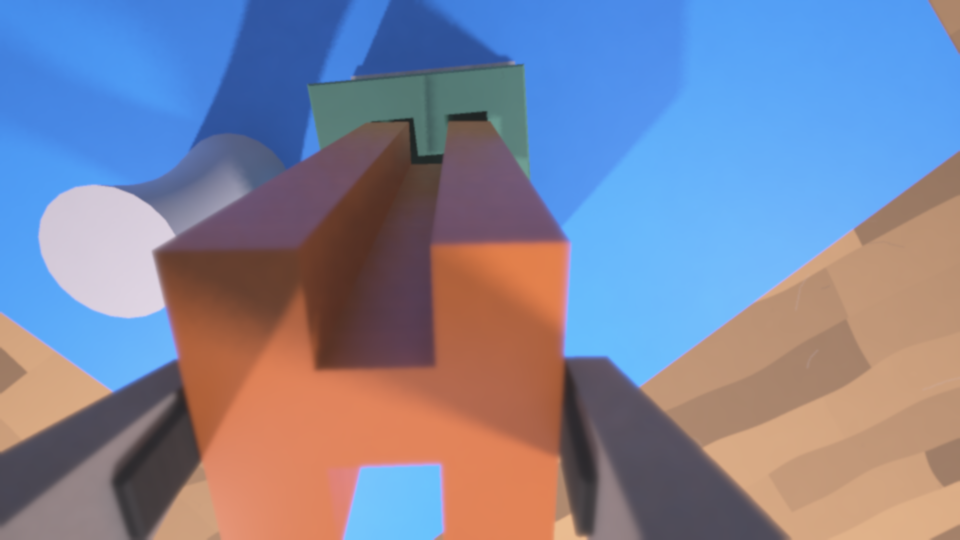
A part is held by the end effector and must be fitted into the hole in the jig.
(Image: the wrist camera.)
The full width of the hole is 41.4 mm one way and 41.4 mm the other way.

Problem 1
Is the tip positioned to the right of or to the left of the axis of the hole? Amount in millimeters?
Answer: 0.0 mm
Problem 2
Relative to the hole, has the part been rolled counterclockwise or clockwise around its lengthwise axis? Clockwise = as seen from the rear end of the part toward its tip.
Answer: Clockwise
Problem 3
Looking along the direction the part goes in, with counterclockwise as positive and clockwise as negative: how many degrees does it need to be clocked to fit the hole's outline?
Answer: 5°
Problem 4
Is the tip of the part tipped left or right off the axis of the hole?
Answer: Left
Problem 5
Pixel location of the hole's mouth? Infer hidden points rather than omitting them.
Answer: [435, 174]
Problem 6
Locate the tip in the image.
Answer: [431, 183]
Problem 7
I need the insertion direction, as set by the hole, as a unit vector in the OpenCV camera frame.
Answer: [0.00, -0.36, 0.93]
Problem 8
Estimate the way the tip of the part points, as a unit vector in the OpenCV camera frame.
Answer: [-0.04, -0.36, 0.93]
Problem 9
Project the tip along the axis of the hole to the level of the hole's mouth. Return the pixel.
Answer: [435, 172]
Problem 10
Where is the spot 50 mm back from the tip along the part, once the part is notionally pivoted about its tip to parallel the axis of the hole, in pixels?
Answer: [413, 225]
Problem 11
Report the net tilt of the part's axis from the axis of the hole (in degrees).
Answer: 2°
